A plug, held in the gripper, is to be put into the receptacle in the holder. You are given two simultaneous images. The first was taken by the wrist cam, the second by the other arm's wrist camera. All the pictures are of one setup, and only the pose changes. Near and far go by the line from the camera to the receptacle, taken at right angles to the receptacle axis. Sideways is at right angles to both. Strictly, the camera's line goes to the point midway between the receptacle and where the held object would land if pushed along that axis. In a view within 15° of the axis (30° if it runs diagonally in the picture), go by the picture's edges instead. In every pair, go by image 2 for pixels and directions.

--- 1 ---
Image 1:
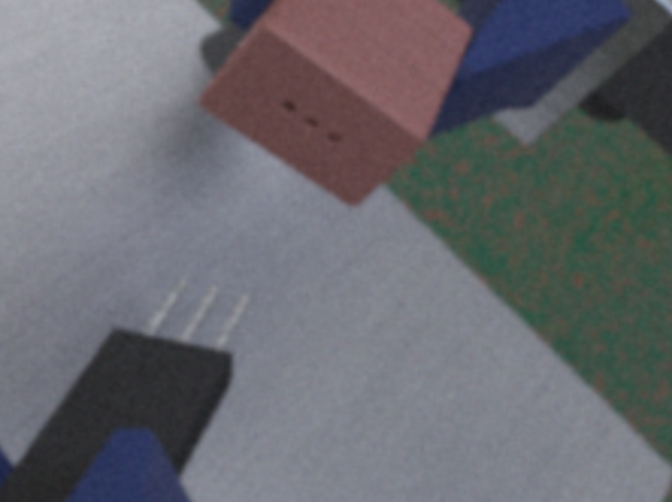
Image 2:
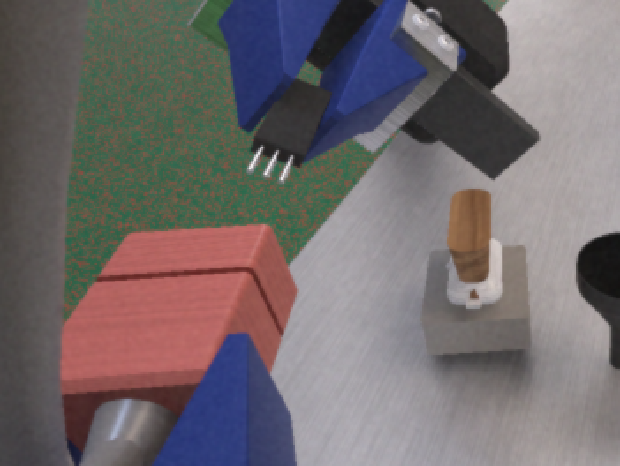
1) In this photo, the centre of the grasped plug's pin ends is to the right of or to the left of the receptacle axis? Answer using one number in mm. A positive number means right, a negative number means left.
0.6
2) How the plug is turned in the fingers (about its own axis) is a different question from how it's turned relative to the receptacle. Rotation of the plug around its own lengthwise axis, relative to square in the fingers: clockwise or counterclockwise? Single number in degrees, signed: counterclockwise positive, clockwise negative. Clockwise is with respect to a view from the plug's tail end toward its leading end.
-18.5
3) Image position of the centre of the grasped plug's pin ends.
(265, 177)
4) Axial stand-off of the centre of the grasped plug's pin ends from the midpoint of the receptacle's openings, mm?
22.7 mm

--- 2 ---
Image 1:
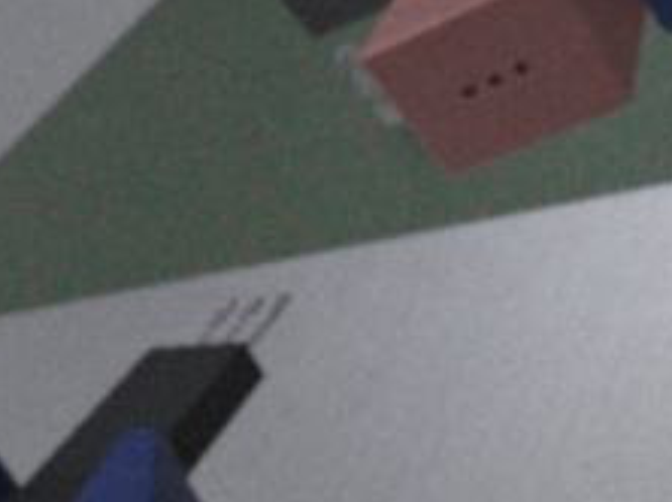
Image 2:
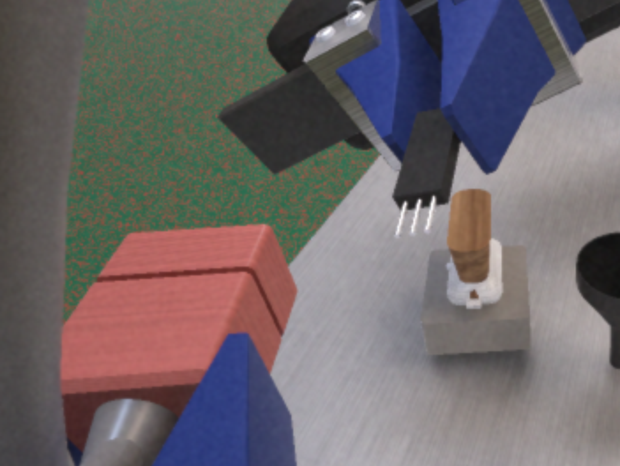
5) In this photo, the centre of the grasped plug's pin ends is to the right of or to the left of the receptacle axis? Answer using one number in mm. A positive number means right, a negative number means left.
24.4
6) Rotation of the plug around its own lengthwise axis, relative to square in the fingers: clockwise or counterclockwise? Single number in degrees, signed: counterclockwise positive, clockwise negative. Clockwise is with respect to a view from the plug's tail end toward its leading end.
11.4
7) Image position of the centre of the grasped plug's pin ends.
(412, 233)
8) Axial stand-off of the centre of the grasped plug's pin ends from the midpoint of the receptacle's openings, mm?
9.6 mm

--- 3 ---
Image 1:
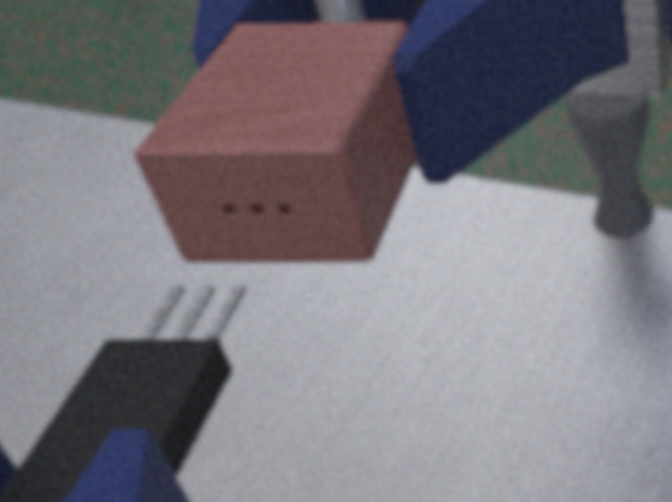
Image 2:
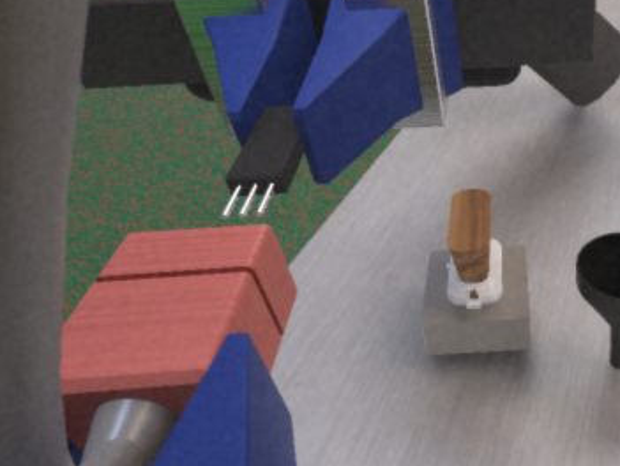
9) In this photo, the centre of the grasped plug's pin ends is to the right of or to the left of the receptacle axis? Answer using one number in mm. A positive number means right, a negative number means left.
0.0
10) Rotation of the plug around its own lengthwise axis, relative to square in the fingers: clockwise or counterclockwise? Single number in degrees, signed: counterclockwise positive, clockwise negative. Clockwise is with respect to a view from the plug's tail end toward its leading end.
0.0
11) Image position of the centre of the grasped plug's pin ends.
(241, 215)
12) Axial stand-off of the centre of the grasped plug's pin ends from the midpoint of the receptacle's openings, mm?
10.4 mm

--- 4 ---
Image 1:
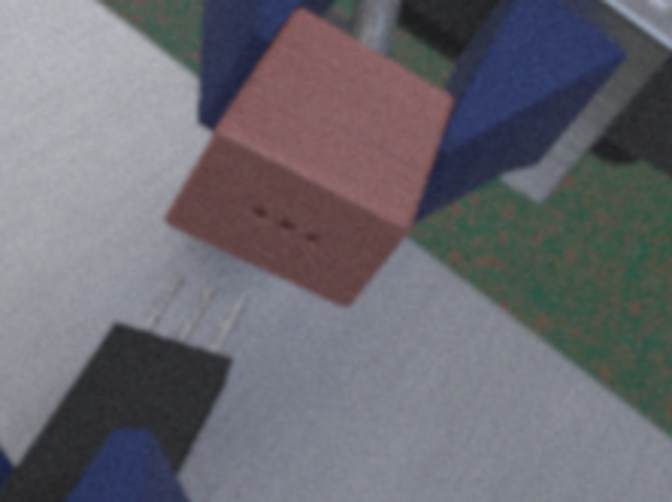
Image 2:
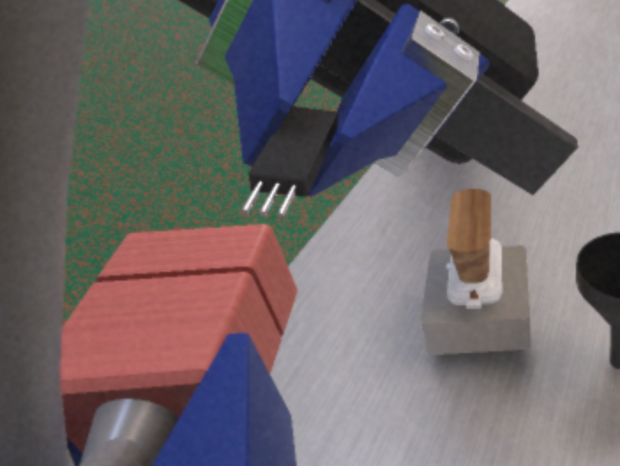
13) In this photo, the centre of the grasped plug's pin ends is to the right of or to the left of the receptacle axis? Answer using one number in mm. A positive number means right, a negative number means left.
2.5
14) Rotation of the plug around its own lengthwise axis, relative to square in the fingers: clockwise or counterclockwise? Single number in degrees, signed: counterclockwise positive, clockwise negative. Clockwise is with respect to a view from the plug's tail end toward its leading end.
-28.2
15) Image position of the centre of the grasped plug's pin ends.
(262, 213)
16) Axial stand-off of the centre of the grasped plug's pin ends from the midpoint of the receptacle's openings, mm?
10.6 mm

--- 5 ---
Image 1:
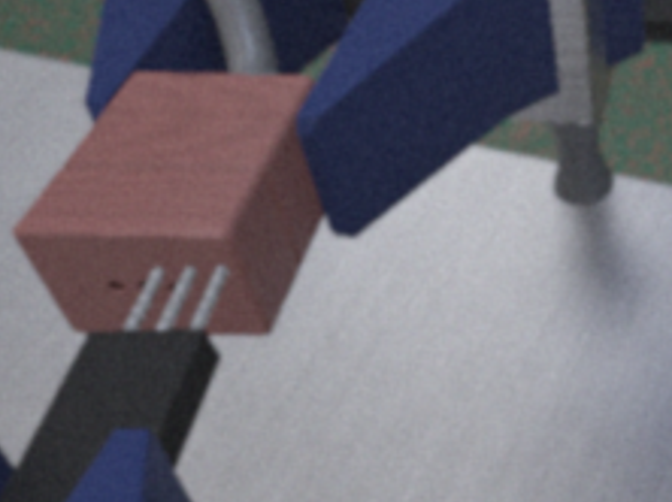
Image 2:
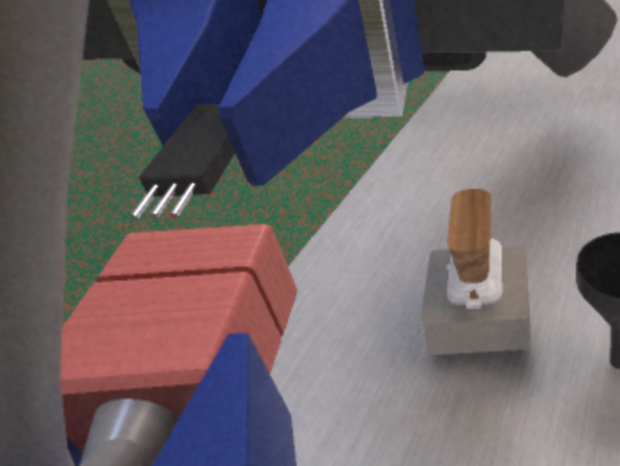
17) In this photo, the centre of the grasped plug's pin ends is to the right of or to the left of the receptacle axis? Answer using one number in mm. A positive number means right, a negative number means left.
-9.6
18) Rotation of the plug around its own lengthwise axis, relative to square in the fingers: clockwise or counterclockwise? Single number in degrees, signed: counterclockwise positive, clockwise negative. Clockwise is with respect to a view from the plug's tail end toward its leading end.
0.0
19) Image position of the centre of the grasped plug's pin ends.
(153, 216)
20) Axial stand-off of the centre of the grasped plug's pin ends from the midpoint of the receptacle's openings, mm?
3.7 mm

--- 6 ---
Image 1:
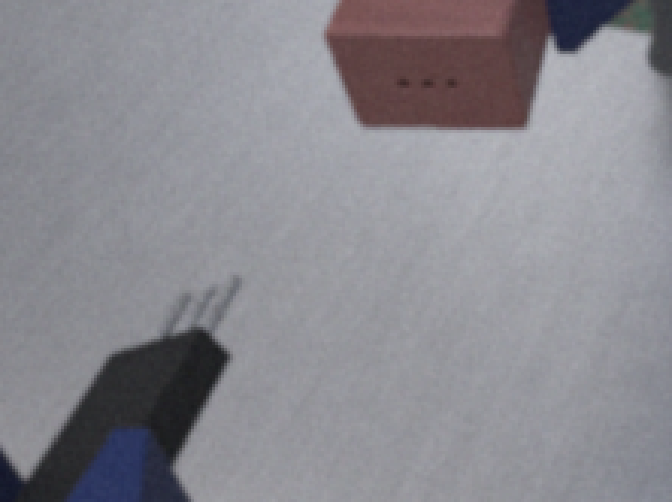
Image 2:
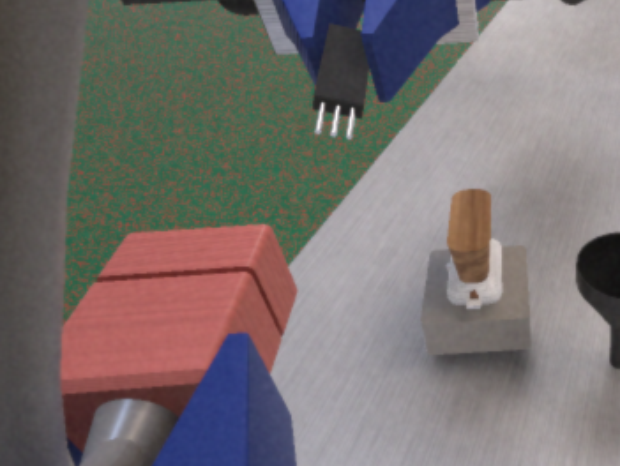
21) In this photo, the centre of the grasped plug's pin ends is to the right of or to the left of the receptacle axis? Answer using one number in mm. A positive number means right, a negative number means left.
7.7
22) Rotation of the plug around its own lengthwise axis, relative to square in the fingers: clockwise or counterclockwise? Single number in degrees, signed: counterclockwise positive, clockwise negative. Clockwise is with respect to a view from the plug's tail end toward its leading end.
20.0
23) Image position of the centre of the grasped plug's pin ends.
(333, 134)
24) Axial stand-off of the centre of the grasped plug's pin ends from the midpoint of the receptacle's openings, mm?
28.4 mm
